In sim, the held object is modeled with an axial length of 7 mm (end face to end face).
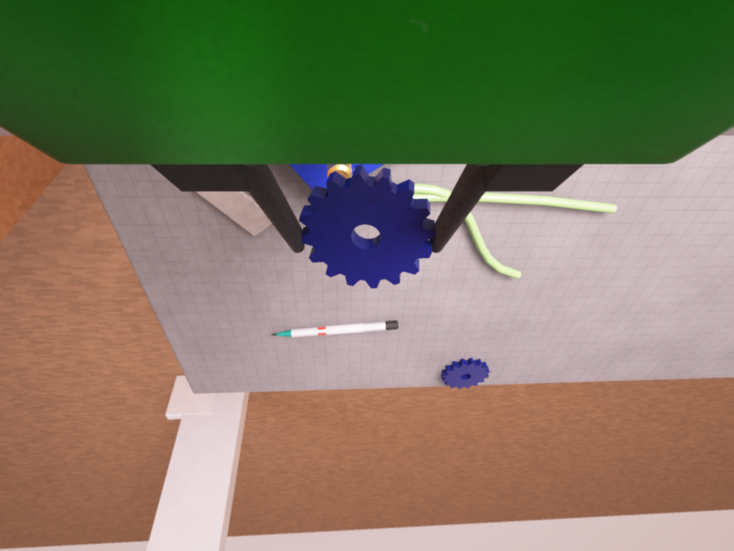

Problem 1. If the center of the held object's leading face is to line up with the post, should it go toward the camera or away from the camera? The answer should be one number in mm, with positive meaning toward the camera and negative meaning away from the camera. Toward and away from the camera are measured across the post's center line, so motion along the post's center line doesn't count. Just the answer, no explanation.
-0.3

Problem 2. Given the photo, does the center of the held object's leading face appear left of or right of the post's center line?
right

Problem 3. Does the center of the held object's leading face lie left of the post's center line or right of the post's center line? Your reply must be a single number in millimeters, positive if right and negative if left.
10.5

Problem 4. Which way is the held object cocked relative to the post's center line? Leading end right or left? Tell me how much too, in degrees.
right, 9°

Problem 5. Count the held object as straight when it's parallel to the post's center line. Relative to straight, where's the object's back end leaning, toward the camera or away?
It's leaning toward the camera.

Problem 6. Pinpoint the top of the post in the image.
[339, 177]

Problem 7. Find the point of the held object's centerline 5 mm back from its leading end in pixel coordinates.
[366, 234]

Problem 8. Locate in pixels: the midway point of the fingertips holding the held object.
[367, 241]

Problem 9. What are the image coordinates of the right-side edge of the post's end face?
[348, 177]

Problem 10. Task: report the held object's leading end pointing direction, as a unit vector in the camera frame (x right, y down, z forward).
[0.10, -0.64, 0.76]

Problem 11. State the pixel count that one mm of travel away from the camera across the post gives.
1.9

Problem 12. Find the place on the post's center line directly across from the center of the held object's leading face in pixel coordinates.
[340, 228]

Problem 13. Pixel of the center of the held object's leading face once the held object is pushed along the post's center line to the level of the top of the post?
[363, 175]
